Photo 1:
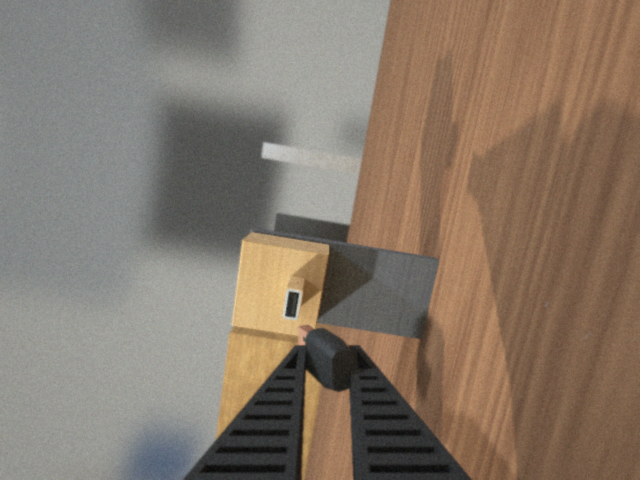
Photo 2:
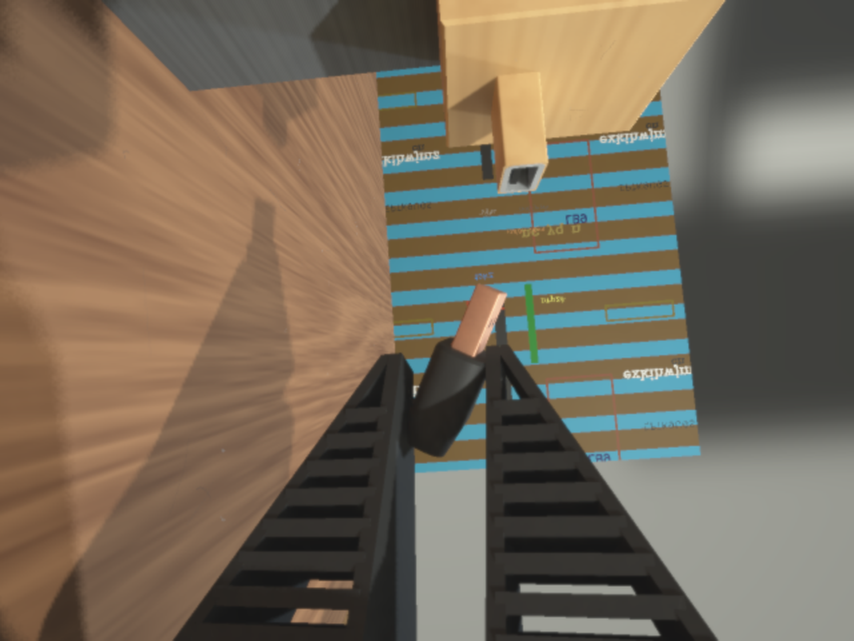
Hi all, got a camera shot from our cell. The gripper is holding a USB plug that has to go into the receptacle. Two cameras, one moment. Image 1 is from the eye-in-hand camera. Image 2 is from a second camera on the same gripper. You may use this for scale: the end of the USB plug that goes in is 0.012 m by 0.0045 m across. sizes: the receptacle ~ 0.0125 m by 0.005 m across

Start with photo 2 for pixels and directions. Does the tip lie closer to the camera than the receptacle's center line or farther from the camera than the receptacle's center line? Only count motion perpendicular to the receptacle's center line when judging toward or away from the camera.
Closer
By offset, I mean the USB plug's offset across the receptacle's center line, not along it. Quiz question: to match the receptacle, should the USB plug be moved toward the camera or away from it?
Away from it
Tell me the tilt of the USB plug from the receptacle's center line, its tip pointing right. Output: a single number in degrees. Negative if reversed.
27.8
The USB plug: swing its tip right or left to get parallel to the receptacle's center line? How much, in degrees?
Left, 27.8 deg
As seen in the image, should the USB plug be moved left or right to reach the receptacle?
Right
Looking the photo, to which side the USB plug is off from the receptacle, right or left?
Left
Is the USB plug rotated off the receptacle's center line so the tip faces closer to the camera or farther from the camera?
Closer
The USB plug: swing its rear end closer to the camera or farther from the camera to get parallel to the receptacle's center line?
Closer
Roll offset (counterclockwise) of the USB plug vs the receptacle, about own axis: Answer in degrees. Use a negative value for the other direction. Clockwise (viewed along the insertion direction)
9.5
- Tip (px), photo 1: (303, 339)
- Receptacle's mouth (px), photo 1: (292, 304)
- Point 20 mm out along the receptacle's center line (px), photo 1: (287, 323)
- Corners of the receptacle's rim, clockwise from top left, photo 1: (288, 290), (299, 292), (295, 318), (284, 316)
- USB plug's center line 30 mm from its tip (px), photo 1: (341, 369)
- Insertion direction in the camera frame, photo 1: [0.00, -0.17, 0.98]
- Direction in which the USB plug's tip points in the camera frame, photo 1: [-0.47, -0.04, 0.88]
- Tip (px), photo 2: (492, 288)
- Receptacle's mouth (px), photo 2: (521, 179)
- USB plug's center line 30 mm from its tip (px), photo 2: (430, 436)
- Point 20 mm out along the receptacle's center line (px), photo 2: (530, 282)
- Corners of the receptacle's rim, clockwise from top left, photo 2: (511, 168), (539, 165), (529, 188), (505, 191)
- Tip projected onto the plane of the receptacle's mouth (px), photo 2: (483, 173)
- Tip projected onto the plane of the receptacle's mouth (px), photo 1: (306, 317)
